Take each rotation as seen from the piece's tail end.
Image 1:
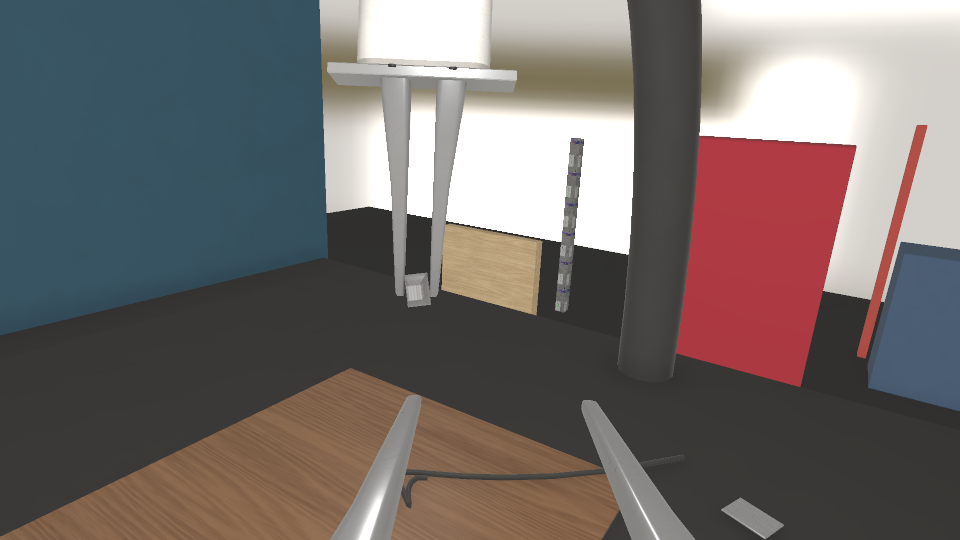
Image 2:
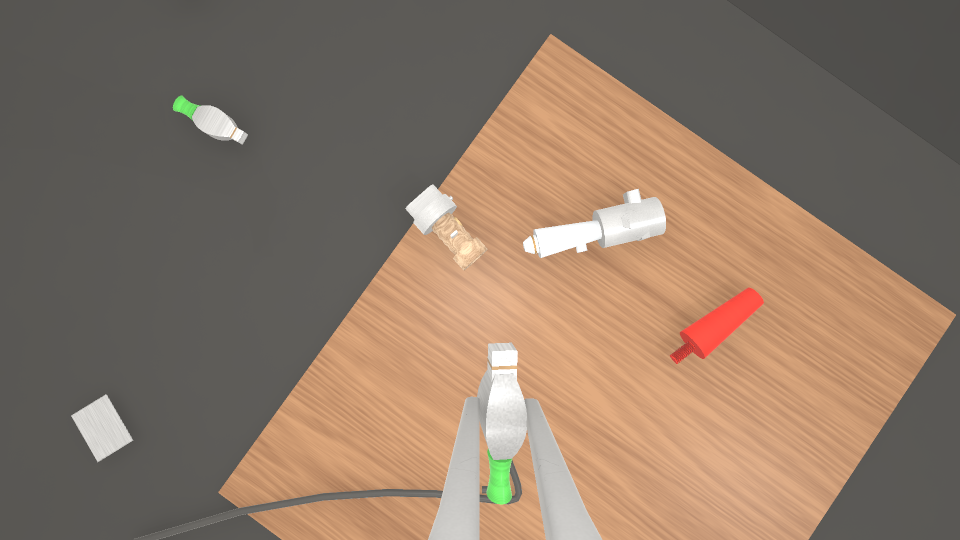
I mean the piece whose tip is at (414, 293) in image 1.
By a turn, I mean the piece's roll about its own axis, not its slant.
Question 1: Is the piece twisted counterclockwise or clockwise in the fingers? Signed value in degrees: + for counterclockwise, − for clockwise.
-8.7
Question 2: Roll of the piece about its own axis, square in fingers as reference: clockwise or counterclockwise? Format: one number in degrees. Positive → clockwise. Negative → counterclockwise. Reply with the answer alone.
+8.7
